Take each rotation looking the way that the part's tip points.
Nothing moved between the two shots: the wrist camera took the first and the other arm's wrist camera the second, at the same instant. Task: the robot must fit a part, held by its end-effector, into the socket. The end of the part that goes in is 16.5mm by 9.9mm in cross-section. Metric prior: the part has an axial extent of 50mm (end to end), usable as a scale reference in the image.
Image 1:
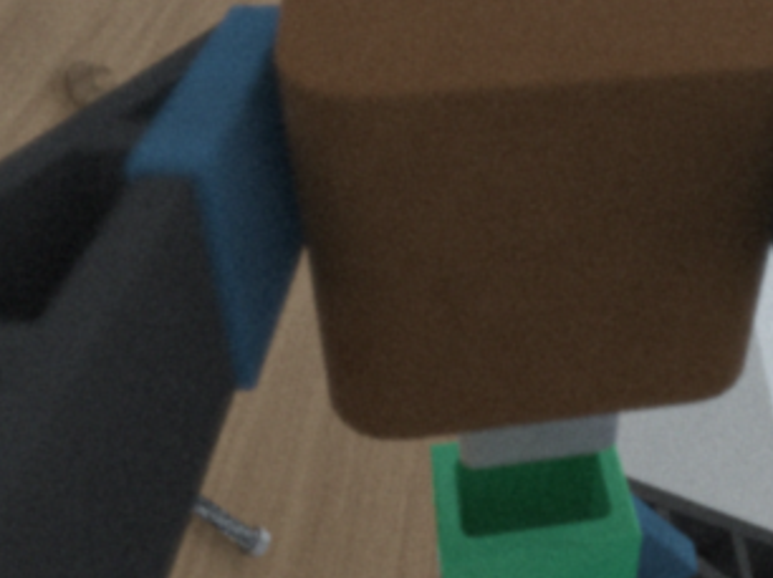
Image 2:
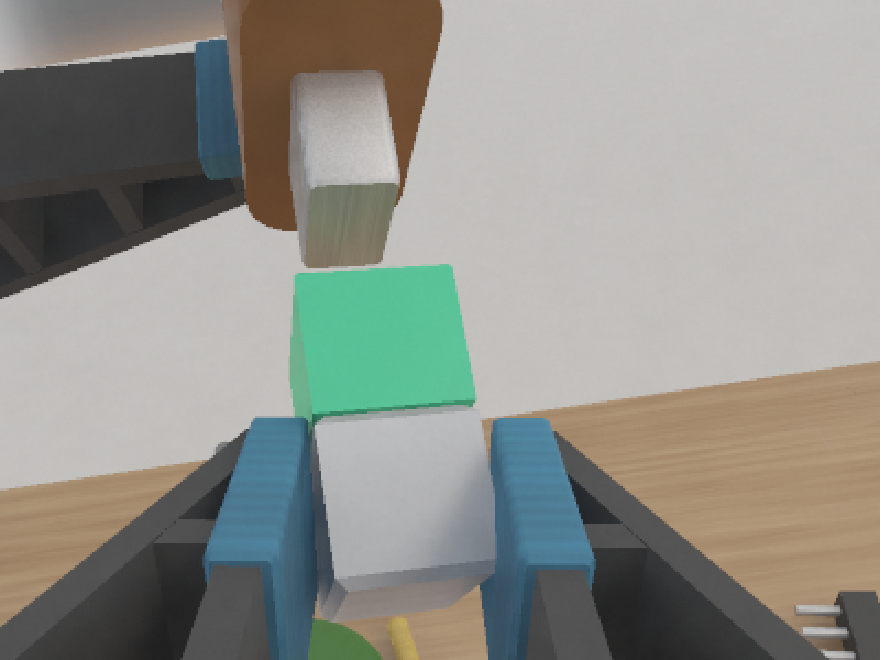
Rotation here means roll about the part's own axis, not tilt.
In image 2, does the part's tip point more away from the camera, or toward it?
toward
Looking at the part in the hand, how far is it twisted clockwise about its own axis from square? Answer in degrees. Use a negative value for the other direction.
-11
